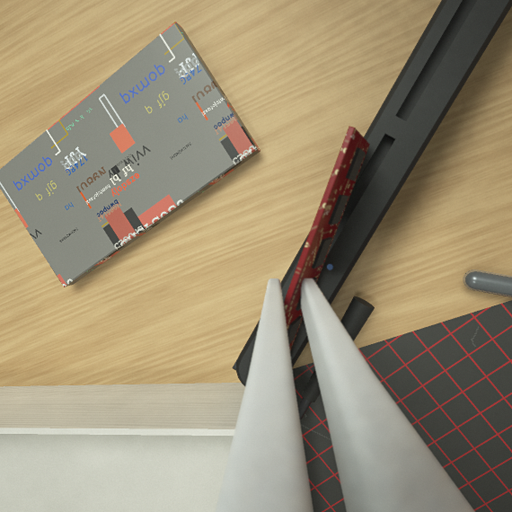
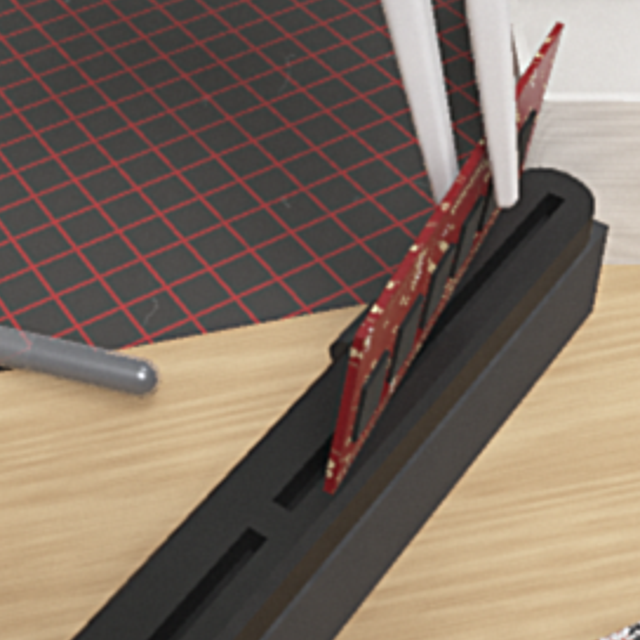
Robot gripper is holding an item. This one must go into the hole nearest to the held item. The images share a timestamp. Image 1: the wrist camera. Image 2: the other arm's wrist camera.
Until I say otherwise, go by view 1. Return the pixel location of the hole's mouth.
[318, 259]
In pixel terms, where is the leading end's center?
[318, 272]
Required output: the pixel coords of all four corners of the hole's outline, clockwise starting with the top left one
[384, 133], [395, 139], [259, 370], [250, 365]
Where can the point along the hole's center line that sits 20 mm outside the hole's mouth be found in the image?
[311, 268]
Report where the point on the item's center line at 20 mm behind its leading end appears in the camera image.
[304, 281]
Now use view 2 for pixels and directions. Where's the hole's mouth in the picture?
[434, 334]
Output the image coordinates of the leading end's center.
[434, 313]
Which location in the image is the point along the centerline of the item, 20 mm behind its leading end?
[454, 233]
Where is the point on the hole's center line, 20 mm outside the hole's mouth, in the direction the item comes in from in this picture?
[442, 251]
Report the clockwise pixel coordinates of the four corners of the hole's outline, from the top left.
[547, 192], [565, 200], [292, 511], [272, 499]
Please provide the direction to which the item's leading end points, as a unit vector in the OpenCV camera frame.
[-0.04, 0.76, 0.65]
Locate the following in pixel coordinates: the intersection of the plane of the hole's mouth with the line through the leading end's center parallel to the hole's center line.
[434, 316]
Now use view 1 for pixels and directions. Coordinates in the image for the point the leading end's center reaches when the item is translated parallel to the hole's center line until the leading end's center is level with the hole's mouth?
[318, 272]
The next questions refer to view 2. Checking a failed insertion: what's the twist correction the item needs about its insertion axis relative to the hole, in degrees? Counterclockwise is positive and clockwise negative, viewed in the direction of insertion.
-9°
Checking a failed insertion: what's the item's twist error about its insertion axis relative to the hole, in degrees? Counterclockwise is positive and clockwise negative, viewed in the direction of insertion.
9°
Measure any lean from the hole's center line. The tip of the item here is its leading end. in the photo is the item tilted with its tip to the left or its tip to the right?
left
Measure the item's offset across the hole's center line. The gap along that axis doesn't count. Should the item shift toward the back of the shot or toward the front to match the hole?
Toward the front
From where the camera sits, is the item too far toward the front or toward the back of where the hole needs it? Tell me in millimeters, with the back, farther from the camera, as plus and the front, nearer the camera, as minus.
+4 mm
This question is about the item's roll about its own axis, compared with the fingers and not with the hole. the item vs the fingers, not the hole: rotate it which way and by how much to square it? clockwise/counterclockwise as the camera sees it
counterclockwise, 20°
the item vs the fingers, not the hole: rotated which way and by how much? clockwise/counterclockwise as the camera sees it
clockwise, 20°
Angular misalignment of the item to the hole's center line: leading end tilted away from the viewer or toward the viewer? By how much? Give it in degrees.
1 degree away
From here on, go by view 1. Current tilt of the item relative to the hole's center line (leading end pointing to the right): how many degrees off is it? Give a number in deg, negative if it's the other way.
6
